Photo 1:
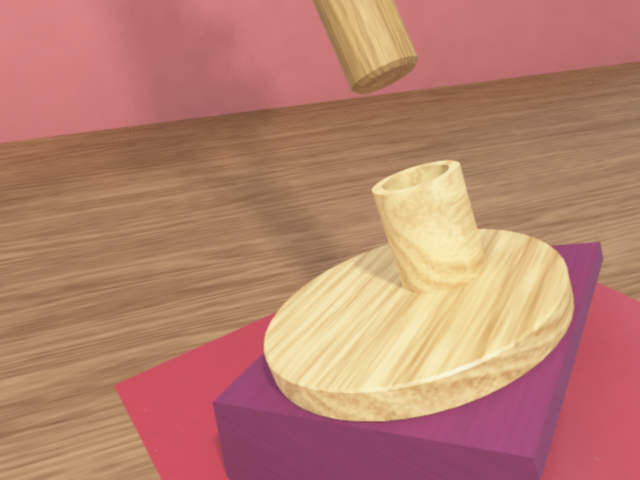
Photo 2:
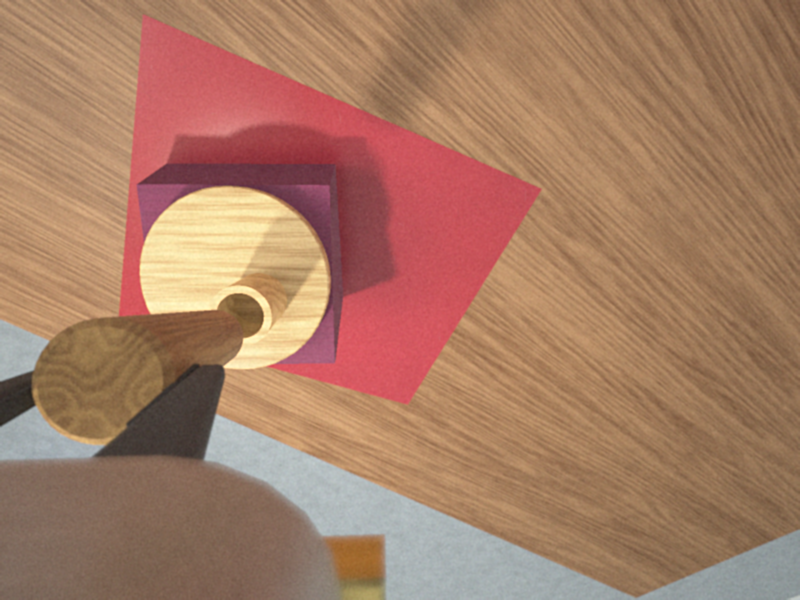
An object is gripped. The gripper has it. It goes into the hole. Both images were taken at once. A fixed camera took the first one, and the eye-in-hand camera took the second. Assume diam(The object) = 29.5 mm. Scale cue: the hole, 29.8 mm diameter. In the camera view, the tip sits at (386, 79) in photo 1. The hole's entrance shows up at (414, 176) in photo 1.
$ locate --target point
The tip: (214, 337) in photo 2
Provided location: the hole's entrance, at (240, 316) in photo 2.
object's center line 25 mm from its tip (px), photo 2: (204, 341)
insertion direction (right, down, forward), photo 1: [0.33, 0.90, 0.29]
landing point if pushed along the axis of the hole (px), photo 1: (415, 176)
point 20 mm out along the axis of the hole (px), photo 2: (229, 325)
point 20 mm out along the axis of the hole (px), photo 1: (401, 132)

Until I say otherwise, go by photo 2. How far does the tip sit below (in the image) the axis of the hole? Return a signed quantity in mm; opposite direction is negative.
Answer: 0

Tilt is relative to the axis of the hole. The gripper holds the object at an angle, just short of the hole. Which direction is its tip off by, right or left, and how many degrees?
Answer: Left, 10 degrees
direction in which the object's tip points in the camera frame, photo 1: [0.40, 0.92, 0.01]
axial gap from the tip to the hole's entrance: 43 mm
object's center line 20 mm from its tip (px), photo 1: (366, 34)

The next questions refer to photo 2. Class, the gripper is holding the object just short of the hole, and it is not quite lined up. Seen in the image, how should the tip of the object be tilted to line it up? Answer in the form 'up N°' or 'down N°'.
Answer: up 13°

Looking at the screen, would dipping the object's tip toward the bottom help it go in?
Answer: No
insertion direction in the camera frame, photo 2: [-0.03, -0.23, 0.97]
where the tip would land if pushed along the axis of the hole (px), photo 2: (240, 316)
